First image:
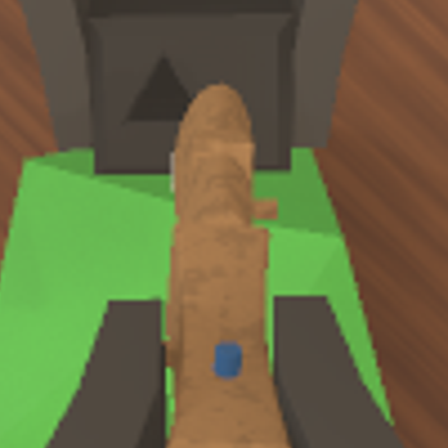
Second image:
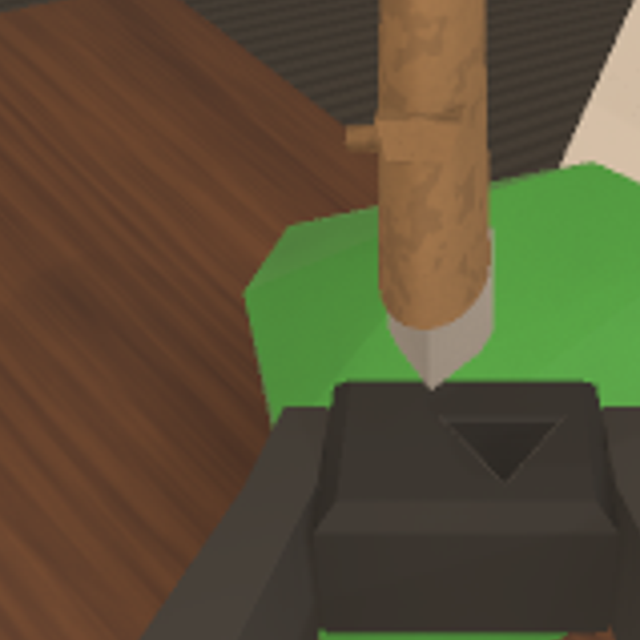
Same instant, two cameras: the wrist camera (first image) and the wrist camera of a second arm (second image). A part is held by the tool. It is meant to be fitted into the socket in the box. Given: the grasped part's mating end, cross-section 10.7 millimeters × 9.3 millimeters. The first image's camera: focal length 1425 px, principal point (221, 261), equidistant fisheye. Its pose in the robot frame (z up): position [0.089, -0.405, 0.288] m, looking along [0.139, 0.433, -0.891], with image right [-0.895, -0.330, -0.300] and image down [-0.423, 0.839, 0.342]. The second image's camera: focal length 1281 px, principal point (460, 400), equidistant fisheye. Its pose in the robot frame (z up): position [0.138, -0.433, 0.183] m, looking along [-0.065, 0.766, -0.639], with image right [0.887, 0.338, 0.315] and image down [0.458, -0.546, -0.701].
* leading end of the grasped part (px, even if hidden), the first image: (212, 131)
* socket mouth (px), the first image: (164, 100)
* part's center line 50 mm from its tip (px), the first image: (217, 305)
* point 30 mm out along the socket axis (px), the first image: (160, 186)
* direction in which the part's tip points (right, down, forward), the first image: [-0.02, -0.46, 0.89]
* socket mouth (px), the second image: (503, 438)
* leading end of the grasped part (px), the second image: (436, 362)
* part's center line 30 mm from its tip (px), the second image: (433, 82)
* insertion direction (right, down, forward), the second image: [0.00, 0.81, 0.58]
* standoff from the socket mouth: 8.5 mm
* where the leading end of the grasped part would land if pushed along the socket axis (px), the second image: (437, 430)
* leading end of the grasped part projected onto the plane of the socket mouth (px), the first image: (211, 108)
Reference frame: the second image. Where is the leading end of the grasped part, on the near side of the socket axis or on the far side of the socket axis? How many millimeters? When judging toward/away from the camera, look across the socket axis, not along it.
far side, 1.3 mm
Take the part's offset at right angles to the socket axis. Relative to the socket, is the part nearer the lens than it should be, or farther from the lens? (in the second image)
Farther
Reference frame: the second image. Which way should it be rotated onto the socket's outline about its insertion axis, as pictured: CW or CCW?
CCW
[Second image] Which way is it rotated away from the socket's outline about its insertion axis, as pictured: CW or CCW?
CW
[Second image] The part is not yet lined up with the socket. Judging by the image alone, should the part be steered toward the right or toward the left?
Toward the right
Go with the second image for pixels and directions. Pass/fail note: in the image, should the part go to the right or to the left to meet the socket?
To the right
